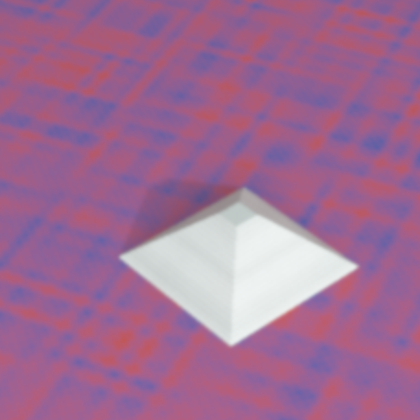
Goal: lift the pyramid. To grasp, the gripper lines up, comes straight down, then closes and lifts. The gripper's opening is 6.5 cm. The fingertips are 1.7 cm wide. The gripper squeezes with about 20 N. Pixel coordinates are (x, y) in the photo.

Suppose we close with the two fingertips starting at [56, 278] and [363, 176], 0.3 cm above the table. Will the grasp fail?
Yes.
